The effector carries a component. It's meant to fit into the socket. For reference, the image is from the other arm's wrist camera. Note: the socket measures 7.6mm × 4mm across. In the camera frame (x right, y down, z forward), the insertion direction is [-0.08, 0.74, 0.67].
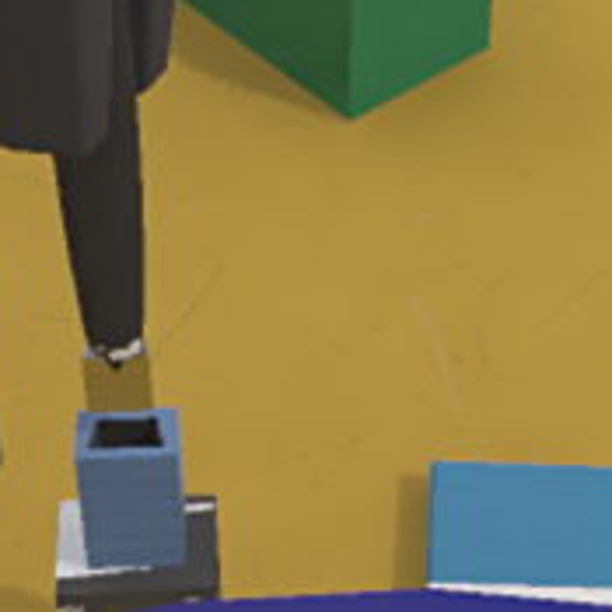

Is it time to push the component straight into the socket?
Yes. It's lined up and straight, so push it straight in.

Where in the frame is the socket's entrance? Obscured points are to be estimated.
[126, 432]

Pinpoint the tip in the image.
[121, 401]

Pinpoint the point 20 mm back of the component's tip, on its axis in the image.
[106, 254]

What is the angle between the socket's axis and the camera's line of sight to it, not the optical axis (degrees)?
43°

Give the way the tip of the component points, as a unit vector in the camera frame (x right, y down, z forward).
[-0.08, 0.74, 0.67]

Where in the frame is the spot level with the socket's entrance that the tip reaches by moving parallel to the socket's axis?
[124, 434]
